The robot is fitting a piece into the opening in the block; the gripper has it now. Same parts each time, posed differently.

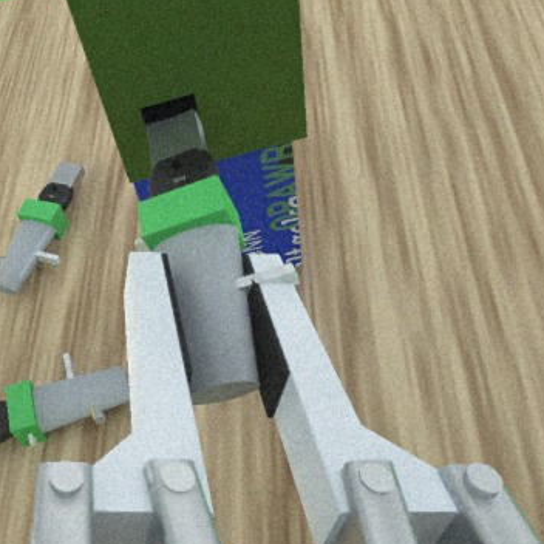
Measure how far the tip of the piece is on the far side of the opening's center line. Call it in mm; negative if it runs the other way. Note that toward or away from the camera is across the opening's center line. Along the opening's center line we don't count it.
2.5
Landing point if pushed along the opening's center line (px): (171, 117)

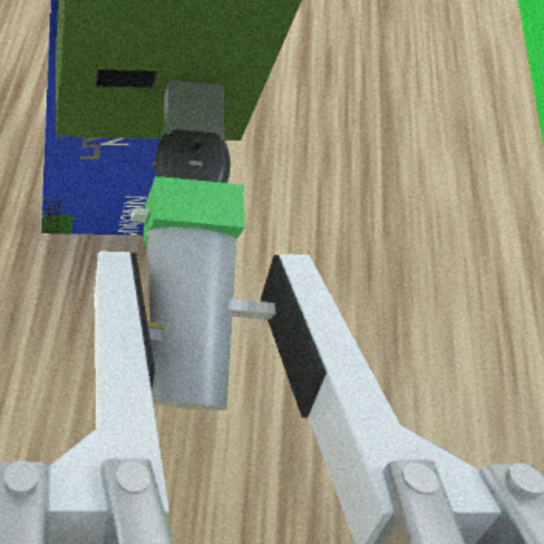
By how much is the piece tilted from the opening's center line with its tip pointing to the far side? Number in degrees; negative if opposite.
-6
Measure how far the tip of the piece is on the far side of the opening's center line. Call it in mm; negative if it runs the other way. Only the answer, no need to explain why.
4.9
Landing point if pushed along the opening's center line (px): (193, 85)

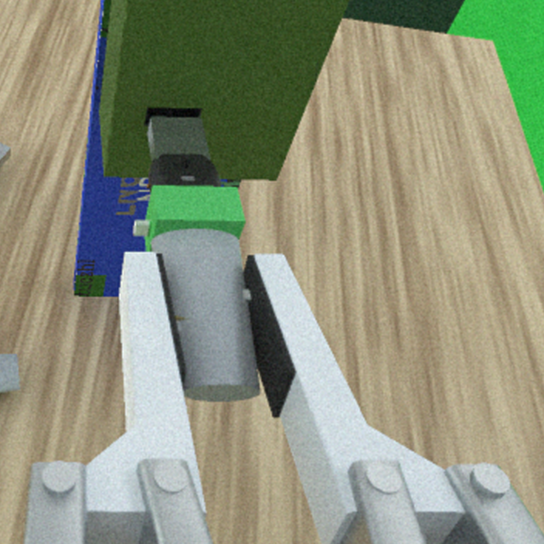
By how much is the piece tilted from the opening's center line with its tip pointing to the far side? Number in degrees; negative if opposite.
0
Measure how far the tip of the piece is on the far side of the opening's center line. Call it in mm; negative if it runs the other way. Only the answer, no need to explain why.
0.0
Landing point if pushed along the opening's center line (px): (172, 117)

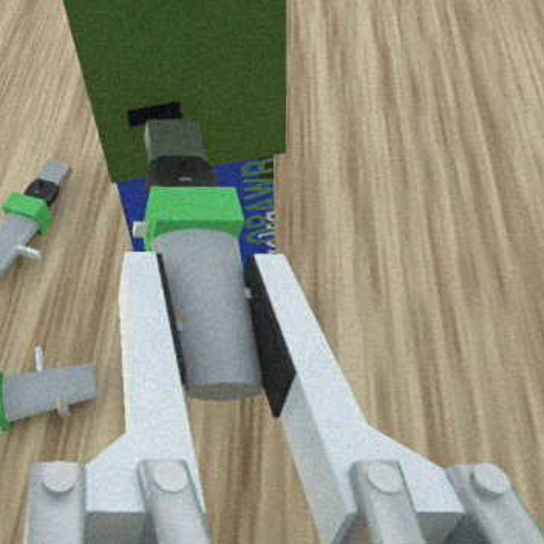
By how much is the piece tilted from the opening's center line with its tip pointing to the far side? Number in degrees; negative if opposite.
0
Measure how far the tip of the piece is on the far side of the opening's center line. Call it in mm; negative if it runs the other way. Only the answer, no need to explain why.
0.0
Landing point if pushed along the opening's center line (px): (167, 112)
